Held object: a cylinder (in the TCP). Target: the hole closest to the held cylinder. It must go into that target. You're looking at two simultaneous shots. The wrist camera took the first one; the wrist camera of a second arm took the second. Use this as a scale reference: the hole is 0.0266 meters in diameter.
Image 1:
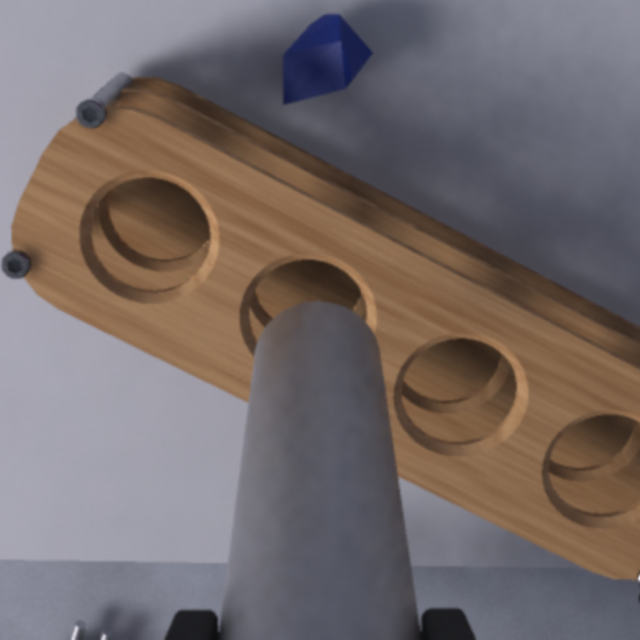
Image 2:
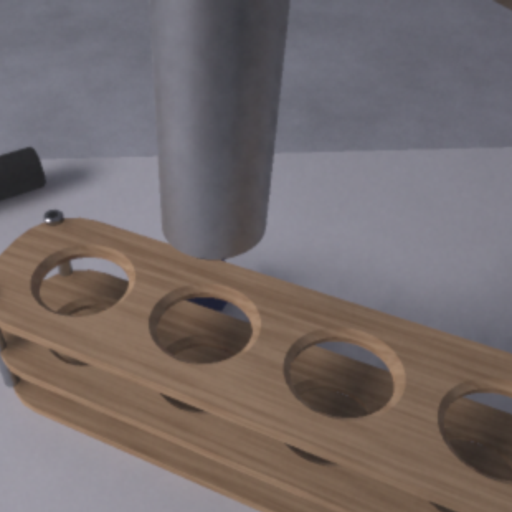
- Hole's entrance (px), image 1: (308, 318)
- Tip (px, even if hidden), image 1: (317, 356)
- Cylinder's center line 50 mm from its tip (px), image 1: (318, 489)
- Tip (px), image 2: (213, 231)
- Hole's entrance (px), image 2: (204, 322)
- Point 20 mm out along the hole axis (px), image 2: (205, 265)
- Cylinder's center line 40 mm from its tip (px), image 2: (217, 57)
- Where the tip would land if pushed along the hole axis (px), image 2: (211, 313)
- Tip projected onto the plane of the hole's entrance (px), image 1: (317, 305)

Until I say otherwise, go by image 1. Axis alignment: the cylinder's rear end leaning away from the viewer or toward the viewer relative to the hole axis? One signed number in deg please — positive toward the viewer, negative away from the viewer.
0

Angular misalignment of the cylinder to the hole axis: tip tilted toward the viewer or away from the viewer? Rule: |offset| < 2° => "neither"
neither

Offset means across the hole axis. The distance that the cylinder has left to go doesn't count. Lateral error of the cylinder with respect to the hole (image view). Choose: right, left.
Right

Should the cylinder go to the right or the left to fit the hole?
It should go to the left.

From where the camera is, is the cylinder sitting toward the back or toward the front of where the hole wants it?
front

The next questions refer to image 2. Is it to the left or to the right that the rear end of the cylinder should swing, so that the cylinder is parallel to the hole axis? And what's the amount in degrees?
0°

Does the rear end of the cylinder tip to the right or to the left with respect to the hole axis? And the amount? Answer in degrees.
0°
